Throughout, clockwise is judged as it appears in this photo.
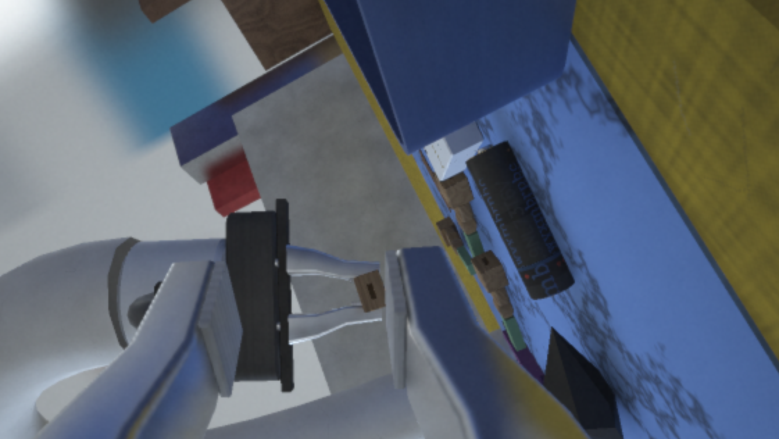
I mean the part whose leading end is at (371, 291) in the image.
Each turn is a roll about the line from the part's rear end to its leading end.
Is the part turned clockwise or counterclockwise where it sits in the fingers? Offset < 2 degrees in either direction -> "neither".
Counterclockwise
